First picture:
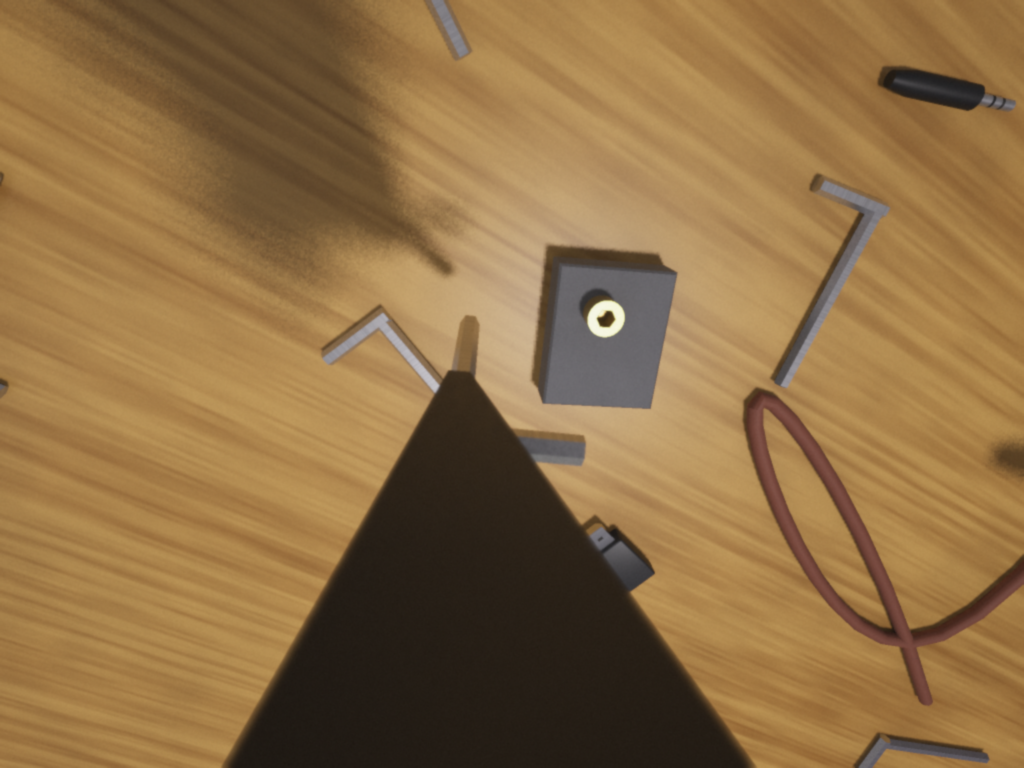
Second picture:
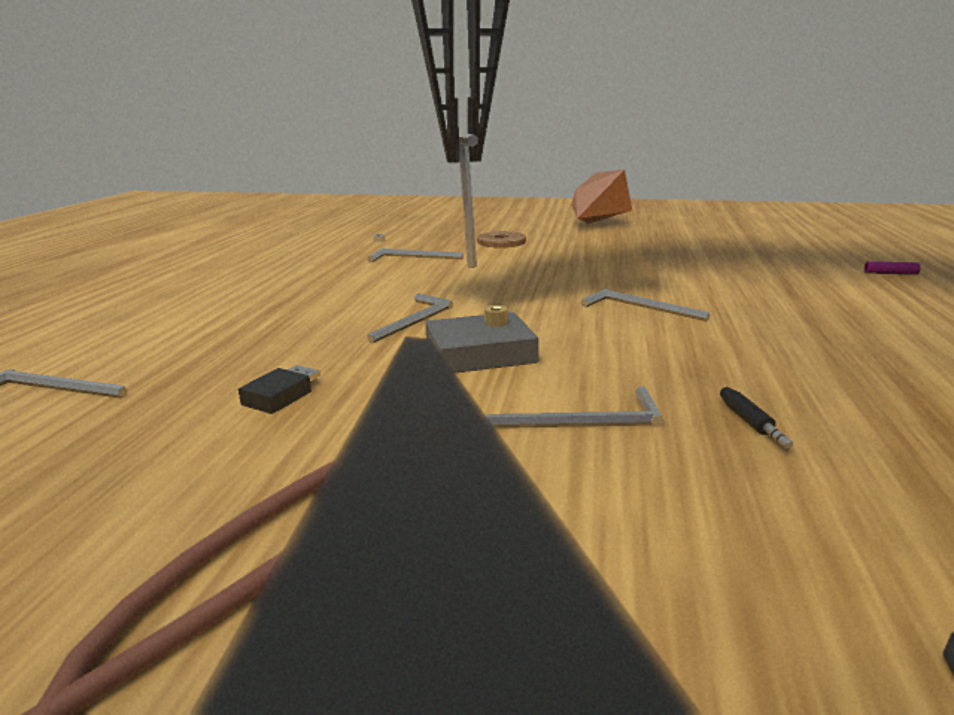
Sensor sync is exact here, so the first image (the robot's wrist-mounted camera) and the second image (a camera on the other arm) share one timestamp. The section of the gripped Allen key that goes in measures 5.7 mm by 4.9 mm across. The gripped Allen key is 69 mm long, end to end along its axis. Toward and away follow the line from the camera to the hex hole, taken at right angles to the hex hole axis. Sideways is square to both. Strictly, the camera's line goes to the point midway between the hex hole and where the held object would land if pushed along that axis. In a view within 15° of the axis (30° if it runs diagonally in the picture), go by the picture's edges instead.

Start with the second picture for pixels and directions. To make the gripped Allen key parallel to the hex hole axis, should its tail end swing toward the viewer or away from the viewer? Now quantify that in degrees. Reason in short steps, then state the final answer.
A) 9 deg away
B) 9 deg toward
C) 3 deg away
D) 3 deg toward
If it were straight, the gripped Allen key would be seen about 75° from end-on
It's seen about 78° from end-on
Its tail end leans 78 - 75 = 3° away from the viewer, so its tip points toward the viewer
Answer: D
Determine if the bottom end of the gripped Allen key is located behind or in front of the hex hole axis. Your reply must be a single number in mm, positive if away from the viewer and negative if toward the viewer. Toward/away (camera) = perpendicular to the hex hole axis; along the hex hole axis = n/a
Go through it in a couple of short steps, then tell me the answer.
The second picture: tip at (472, 267), hex hole at (495, 308)
The first picture: tip at (469, 323), hex hole at (606, 319)
Let g be the gap along the axis, d the offset away from the second picture's camera, and s the offset to the right in the second picture
s ≈ -12.1 mm
In the second picture it looks 22.8 mm out along the axis: 0.95 g + 0.33 d + 0.01 s = 22.8
In the first picture it looks -24.6 mm out along the axis: 0.36 g - 0.83 d - 0.42 s = -24.6
Solving: g = 10.2 mm, d = 40.2 mm
Answer: +40.2
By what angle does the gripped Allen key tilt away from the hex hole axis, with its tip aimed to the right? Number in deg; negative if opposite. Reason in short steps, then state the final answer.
Tip at (472, 267)
50 mm back along its center line: (465, 172)
If it were straight, that would be at (470, 173)
The difference has a component of 5.1 px to the left
At about 1.93 px/mm, that's 5.1 / 1.93 = 2.6 mm
Its tail end leans asin(2.6 / 50) = 3° that way, so its tip points to the right
Answer: +3
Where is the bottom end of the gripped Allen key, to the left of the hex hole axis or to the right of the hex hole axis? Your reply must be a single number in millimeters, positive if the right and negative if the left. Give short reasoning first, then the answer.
Tip at (472, 267), hex hole at (495, 308)
Gap along the axis ≈ 10.3 mm
Pushed straight in, it lands at (472, 285)
Its miss has a component of 23.1 px to the left
Scale that way ≈ 1.91 px/mm
Offset = 23.1 / 1.91 = 12.1 mm
Answer: -12.1
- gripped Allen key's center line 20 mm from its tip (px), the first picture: (466, 347)
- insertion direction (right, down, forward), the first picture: [-0.09, -0.37, 0.92]
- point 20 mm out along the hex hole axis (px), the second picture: (495, 269)
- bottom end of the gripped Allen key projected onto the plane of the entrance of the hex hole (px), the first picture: (469, 313)
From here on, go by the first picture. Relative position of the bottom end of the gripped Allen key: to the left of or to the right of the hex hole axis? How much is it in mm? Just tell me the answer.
36.5 mm left
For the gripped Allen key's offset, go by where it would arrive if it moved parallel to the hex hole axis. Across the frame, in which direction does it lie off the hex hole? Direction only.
left
